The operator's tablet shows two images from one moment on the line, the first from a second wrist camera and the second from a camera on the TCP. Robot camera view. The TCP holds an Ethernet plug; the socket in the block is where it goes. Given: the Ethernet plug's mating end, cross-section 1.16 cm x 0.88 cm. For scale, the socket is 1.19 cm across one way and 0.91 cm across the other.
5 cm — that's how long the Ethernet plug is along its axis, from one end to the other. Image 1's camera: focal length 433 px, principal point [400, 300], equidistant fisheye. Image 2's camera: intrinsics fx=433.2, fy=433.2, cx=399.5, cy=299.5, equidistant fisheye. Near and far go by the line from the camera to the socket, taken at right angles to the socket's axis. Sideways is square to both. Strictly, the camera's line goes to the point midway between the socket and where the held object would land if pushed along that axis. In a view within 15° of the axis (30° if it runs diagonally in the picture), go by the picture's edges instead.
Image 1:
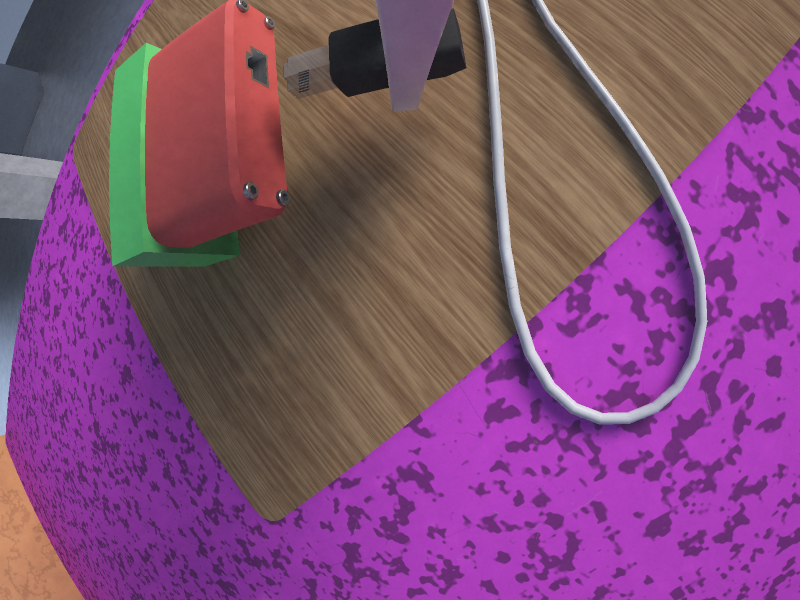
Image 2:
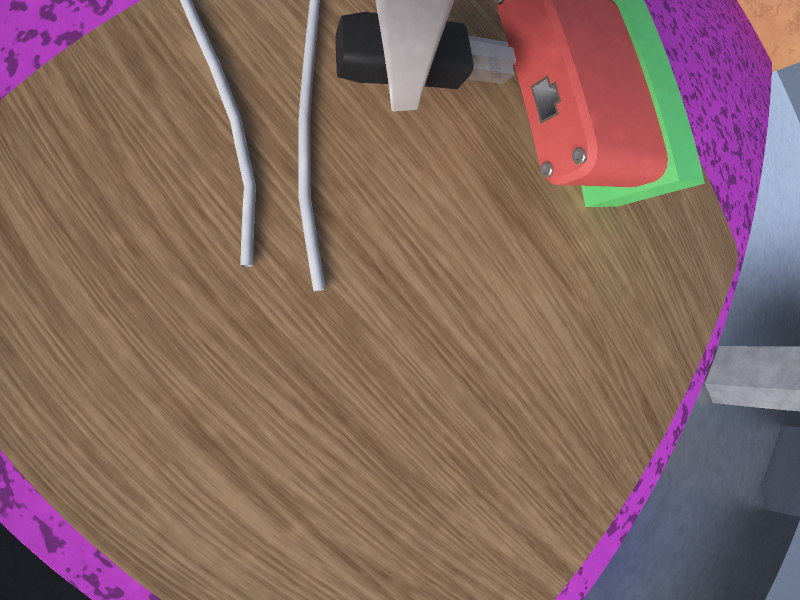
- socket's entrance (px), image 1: [259, 66]
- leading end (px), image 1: [292, 78]
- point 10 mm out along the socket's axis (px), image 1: [284, 53]
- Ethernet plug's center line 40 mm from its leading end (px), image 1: [423, 44]
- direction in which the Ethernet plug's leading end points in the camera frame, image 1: [-0.96, 0.08, 0.28]
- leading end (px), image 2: [506, 63]
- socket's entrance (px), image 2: [544, 99]
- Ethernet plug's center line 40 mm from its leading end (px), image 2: [376, 48]
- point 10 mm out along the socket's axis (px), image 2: [520, 95]
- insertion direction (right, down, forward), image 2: [0.90, -0.15, 0.40]
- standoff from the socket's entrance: 12.4 mm
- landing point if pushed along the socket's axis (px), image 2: [536, 69]
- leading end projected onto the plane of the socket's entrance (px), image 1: [260, 94]
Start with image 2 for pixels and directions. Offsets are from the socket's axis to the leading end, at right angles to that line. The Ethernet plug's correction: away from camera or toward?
Toward the camera.
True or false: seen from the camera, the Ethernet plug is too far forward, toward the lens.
False
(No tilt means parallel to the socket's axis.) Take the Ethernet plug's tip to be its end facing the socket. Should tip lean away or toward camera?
away
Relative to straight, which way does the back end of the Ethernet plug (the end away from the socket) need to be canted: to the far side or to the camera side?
Camera side
